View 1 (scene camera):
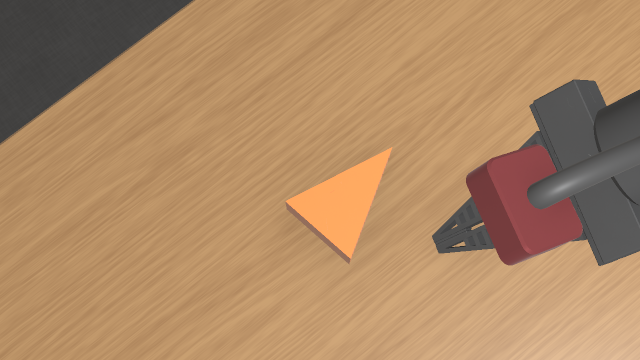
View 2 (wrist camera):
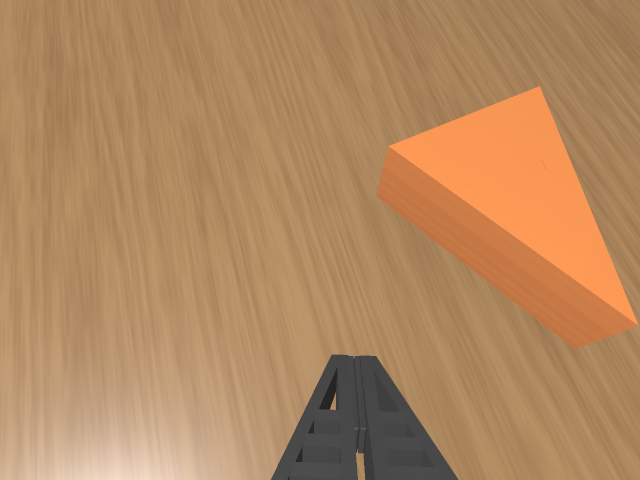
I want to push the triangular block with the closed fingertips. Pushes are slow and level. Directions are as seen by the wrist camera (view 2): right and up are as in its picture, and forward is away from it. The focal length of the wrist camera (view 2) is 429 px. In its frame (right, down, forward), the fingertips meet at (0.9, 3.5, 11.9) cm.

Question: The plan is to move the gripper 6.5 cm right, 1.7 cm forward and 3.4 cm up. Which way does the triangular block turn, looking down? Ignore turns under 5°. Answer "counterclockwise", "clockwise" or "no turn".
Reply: counterclockwise

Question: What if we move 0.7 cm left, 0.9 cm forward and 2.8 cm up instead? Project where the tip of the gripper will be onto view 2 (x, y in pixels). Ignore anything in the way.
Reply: (326, 263)

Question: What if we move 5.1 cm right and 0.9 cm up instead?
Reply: (535, 335)

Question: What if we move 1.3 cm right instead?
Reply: (399, 366)

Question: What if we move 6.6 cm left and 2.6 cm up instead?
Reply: (114, 274)

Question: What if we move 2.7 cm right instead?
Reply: (450, 366)
